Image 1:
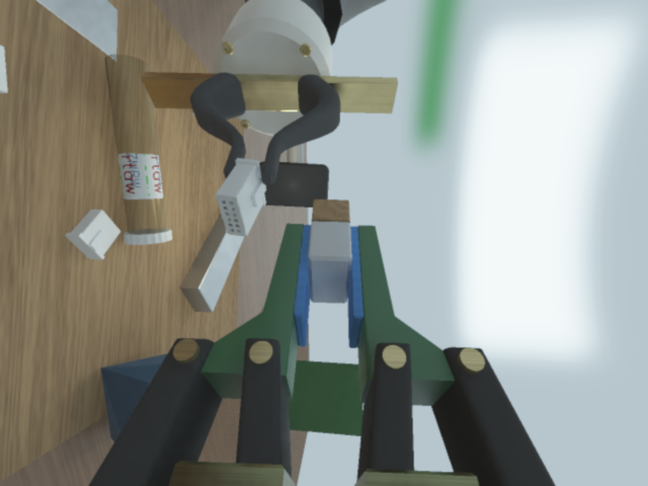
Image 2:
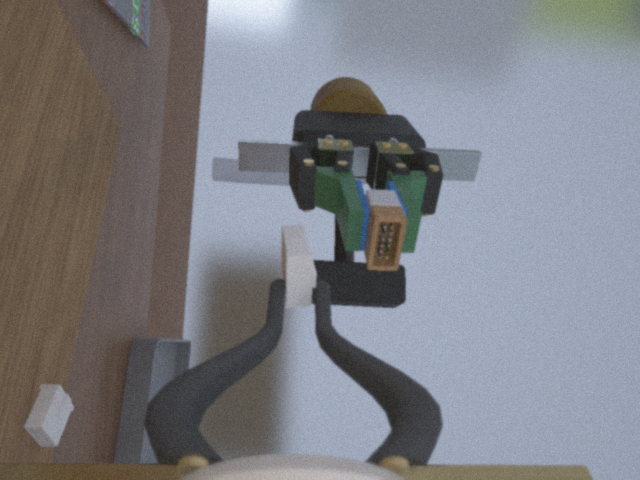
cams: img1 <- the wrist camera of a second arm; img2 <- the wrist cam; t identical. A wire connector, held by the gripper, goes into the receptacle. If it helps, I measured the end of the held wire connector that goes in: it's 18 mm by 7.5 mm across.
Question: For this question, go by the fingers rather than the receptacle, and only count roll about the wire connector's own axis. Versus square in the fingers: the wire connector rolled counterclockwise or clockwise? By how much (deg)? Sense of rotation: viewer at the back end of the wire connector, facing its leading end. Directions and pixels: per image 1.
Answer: 0 degrees
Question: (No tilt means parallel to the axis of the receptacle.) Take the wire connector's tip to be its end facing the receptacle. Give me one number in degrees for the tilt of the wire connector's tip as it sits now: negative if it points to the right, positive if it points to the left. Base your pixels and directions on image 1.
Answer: +8°
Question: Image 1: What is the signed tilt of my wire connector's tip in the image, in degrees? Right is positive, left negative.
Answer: -8°
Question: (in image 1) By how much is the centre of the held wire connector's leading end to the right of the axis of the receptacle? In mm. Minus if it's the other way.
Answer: -33
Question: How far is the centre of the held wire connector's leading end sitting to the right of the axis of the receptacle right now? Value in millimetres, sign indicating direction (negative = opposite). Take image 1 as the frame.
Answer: -33
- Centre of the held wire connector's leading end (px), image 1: (231, 217)
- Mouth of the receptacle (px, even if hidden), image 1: (330, 225)
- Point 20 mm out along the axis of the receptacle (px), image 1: (331, 189)
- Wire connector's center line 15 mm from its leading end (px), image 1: (247, 190)
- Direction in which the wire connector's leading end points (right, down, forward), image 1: [-0.18, 0.71, -0.68]
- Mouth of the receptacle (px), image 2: (386, 244)
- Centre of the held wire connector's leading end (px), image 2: (292, 247)
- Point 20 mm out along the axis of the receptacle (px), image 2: (397, 278)
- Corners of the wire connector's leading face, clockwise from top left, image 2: (281, 224), (303, 224), (301, 267), (281, 269)
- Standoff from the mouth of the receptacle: 1 mm
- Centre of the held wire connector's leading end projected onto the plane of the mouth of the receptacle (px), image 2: (292, 246)
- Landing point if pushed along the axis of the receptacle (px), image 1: (231, 218)
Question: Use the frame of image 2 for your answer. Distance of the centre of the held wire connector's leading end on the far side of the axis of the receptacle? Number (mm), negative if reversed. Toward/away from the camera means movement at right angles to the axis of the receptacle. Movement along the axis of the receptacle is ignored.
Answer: -4
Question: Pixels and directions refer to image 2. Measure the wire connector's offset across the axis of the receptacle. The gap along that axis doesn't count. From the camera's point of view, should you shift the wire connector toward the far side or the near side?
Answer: The far side
